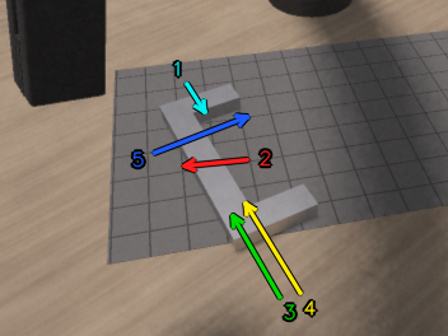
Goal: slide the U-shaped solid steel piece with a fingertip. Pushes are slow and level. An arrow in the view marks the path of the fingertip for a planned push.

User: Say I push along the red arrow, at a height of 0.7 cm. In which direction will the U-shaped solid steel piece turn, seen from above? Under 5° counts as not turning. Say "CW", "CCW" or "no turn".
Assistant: CW
